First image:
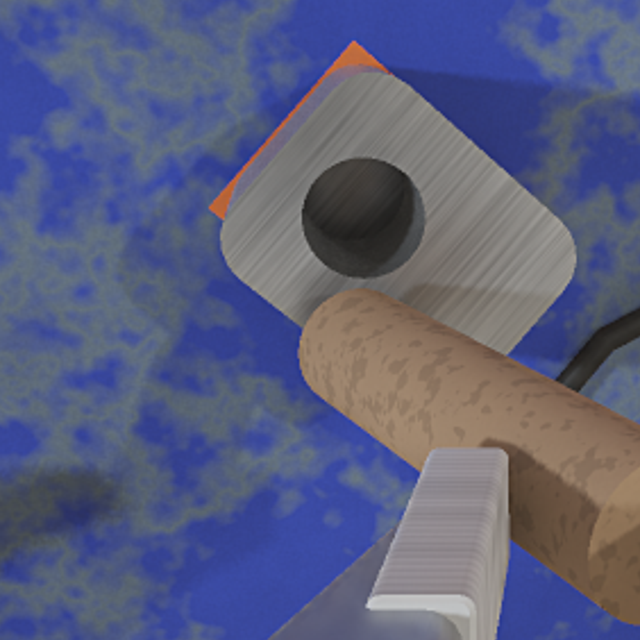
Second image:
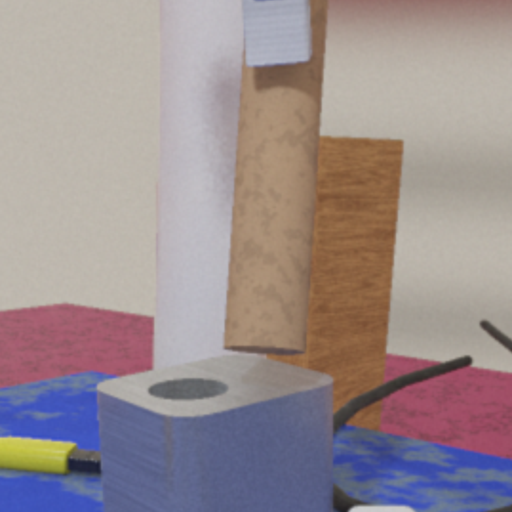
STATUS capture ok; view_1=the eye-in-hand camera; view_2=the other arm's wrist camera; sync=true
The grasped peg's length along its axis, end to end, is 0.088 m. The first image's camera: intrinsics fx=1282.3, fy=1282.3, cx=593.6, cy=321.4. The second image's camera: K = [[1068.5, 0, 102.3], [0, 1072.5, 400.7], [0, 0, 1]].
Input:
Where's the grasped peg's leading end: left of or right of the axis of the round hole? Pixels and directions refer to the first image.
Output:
Left
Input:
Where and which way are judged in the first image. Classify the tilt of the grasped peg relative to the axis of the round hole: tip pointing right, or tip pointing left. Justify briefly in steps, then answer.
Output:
Tip at (357, 347)
50 mm back along its center line: (500, 437)
If it were straight, that would be at (377, 440)
The difference has a component of 126.2 px right
At about 7.61 px/mm, that's 126.2 / 7.61 = 16.6 mm
Its back end leans asin(16.6 / 50) = 19° that way, so its tip points left
Answer: Left
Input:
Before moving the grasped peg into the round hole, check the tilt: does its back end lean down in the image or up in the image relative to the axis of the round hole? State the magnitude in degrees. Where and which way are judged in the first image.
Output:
2° down
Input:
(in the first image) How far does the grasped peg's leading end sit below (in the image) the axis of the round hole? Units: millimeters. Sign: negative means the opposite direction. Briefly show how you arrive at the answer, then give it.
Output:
Tip at (357, 347), round hole at (364, 218)
Gap along the axis ≈ 10.9 mm
Pushed straight in, it lands at (353, 332)
Its miss has a component of 113.4 px down in the image
Scale that way ≈ 5.69 px/mm
Offset = 113.4 / 5.69 = 19.9 mm
Answer: 19.9
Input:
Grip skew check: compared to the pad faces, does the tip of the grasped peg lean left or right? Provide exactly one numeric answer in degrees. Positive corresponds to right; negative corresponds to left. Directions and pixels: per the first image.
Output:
-33
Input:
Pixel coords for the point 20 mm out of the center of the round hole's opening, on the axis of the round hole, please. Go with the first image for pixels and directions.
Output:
(371, 237)
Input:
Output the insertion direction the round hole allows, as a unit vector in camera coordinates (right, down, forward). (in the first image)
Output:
[-0.23, -0.22, 0.95]
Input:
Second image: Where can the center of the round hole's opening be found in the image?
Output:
(187, 388)
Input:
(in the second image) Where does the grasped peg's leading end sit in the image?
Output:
(264, 350)
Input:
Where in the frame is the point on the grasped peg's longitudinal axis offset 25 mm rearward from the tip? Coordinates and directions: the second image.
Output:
(270, 249)
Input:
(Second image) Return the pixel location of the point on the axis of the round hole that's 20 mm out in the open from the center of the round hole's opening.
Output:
(185, 311)
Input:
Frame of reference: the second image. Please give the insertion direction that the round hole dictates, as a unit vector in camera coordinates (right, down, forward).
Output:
[0.05, 0.96, 0.27]
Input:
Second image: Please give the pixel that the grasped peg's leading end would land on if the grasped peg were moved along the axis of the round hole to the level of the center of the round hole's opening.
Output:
(264, 393)
